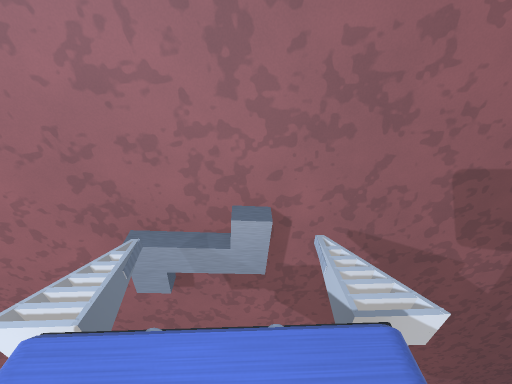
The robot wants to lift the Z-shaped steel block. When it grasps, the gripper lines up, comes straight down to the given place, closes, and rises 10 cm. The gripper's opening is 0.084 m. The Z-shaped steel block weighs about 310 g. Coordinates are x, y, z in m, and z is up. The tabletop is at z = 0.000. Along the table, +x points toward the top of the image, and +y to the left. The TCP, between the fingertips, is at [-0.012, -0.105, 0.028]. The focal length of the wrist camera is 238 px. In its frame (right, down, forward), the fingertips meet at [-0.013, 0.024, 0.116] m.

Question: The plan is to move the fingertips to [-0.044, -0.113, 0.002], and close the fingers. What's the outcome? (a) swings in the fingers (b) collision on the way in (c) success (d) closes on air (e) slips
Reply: b

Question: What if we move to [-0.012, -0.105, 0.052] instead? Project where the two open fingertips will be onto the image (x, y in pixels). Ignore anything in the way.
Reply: [119, 287] and [328, 281]

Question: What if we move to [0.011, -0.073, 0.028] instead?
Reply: [49, 205] and [247, 202]
